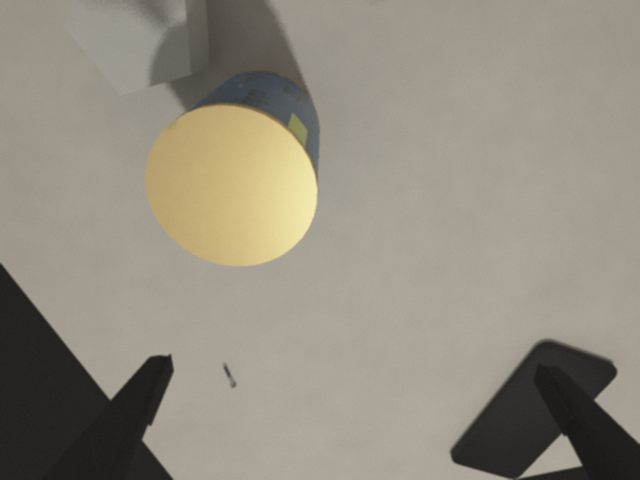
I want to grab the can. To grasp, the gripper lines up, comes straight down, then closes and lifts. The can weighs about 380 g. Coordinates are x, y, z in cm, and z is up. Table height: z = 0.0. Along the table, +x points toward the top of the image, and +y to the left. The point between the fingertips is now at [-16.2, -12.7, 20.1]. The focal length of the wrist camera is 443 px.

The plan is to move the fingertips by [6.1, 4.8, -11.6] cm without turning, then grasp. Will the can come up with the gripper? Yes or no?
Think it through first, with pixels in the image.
Open fingertips: [122, 63] and [342, 69]
Their height above the table: 8.5 cm
Way in: clear.
Between the pads: nothing. They close 0.8 cm to the side of it.
Answer: No

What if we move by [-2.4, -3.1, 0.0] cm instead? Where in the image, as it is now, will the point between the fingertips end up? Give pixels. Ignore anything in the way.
[458, 433]
